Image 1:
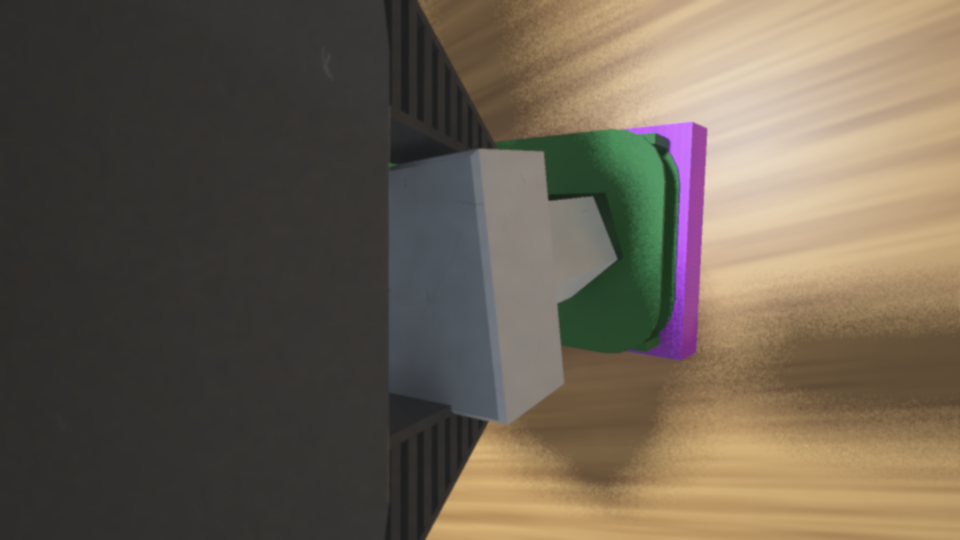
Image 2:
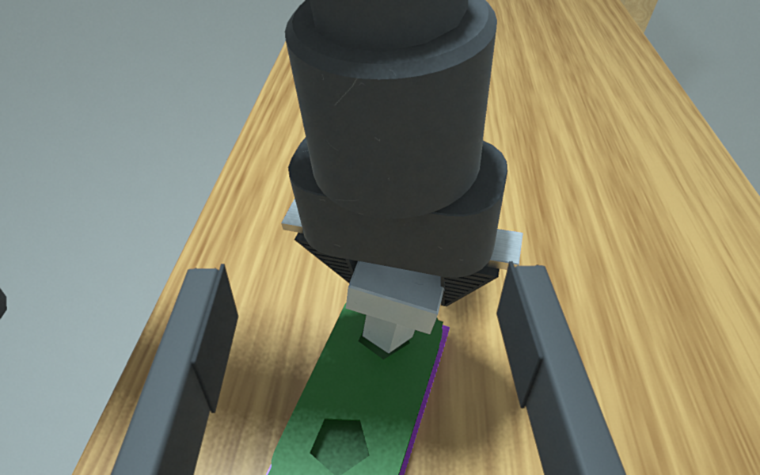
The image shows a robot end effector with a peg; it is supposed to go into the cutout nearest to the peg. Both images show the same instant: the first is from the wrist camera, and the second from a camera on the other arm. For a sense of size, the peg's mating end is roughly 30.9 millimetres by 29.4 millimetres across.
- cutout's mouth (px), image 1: (573, 238)
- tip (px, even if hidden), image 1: (568, 243)
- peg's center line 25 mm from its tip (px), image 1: (524, 255)
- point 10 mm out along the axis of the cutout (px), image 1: (558, 239)
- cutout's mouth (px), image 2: (384, 334)
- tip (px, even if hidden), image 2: (387, 329)
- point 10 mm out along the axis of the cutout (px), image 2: (384, 326)
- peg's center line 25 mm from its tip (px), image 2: (392, 309)
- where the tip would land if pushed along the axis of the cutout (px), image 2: (386, 334)
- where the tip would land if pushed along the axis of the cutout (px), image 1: (576, 242)

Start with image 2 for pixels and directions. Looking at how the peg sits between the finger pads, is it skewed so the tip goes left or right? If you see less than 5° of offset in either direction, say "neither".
left

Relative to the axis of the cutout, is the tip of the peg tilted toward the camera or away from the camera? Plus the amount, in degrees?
1° away

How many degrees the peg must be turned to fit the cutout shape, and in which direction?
4° clockwise

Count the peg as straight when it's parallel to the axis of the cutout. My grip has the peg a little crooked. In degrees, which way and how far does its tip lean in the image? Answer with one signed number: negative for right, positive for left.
5°

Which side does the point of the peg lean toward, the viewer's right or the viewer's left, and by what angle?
The viewer's left, 5°

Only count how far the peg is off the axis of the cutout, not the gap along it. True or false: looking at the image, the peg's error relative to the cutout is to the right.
True
